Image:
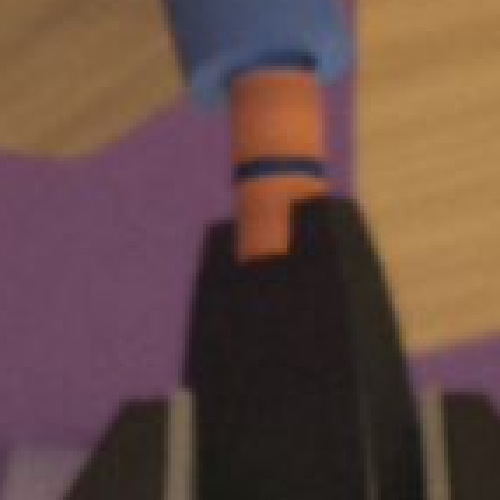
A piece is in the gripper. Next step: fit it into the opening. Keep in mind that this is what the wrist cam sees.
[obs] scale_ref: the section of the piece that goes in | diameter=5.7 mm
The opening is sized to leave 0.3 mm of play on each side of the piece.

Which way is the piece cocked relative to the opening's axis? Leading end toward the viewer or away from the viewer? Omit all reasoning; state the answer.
toward

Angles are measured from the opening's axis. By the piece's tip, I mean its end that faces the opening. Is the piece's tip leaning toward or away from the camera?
It's leaning toward the camera.

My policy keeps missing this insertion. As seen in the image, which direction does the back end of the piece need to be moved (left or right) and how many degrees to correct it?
Right, 11 degrees

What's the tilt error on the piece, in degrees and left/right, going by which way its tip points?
11° right
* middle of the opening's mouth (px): (269,73)
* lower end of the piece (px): (272,82)
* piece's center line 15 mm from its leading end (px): (287,320)
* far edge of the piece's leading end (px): (276,95)
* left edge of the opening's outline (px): (221,86)
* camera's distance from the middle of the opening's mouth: 11.4 cm
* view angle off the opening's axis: 67°
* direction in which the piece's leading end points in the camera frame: [-0.06, -0.99, 0.14]
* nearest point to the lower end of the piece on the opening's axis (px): (272,83)
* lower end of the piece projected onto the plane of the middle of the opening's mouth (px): (269,73)
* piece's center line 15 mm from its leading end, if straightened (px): (333,307)
